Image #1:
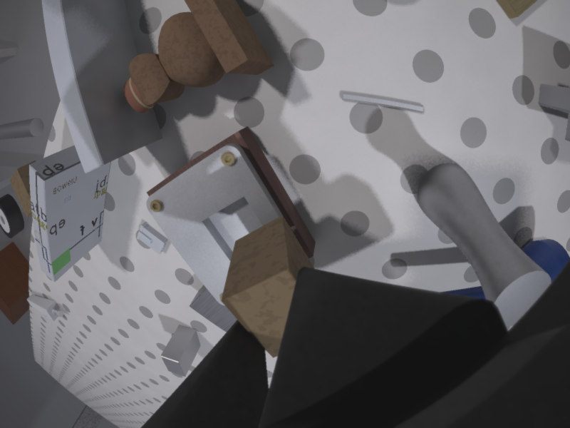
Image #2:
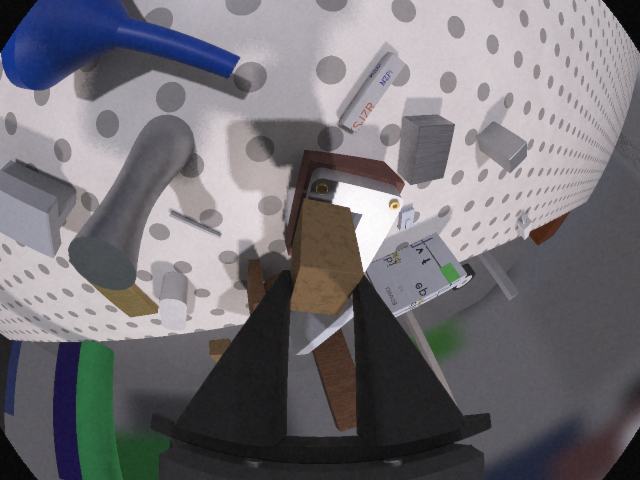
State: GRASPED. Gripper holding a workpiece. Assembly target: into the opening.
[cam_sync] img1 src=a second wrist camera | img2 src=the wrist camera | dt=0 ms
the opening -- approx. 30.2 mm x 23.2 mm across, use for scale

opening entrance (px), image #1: [240, 235]
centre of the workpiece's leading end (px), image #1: [276, 255]
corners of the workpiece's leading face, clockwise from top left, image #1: [235, 240], [282, 215], [315, 269], [271, 290]
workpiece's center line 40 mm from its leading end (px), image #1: [280, 319]
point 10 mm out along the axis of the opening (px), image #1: [238, 245]
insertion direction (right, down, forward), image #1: [-0.05, -0.34, 0.94]
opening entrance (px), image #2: [335, 230]
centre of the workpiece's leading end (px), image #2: [319, 226]
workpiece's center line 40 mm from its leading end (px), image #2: [322, 294]
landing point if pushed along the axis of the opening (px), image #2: [319, 211]
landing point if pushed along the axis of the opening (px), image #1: [275, 242]
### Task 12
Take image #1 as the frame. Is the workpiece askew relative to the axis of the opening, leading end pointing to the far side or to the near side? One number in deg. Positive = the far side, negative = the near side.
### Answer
-1
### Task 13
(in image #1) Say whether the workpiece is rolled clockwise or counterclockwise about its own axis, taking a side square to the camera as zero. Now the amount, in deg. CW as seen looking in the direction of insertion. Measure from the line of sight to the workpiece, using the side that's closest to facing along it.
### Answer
counterclockwise, 27 degrees
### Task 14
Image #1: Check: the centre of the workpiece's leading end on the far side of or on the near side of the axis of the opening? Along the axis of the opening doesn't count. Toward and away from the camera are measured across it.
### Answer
far side
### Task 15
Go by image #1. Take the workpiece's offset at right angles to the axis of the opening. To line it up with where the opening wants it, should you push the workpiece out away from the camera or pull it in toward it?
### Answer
Pull in
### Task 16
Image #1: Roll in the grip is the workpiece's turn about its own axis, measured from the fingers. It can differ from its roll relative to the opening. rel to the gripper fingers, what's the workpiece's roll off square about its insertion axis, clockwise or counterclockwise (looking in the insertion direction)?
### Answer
clockwise
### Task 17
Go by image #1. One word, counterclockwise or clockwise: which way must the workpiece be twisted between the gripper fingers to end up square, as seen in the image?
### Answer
counterclockwise
